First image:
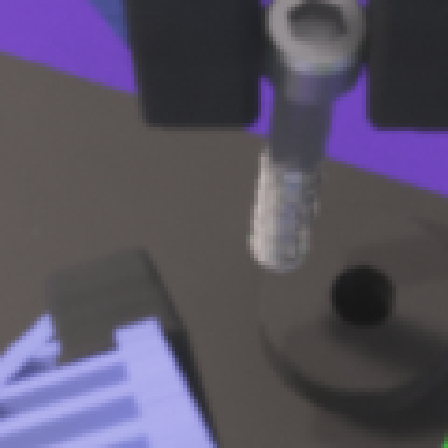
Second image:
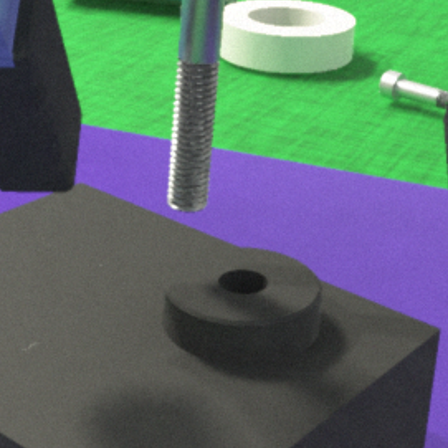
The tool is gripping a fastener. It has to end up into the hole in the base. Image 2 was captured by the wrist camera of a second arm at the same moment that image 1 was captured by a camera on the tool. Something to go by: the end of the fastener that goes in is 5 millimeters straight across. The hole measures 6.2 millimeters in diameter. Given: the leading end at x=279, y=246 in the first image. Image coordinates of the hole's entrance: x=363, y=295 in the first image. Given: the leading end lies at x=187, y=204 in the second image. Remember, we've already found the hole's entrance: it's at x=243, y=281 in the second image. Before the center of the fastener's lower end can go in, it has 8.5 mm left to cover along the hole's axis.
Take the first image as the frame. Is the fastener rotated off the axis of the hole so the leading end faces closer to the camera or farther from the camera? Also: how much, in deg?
1° closer
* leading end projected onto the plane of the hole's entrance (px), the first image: x=277, y=285
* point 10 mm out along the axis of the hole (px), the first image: x=370, y=250
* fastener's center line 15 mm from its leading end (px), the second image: x=196, y=88
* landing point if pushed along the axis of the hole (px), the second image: x=186, y=265
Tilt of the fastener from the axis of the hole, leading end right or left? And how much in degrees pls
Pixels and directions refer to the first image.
3° left
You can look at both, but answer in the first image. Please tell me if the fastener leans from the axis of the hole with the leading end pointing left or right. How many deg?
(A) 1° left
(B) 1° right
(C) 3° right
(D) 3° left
D
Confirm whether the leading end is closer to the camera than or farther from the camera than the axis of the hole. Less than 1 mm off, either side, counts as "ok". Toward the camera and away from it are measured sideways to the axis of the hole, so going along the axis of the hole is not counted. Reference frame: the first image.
ok
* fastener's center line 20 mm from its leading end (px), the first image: x=297, y=136
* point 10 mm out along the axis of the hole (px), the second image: x=246, y=208
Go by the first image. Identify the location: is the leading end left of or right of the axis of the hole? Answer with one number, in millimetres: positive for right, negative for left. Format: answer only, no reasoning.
-8.0
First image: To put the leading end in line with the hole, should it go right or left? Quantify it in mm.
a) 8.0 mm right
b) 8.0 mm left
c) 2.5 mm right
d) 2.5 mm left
a
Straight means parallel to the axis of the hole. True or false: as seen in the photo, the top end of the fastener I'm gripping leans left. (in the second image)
False
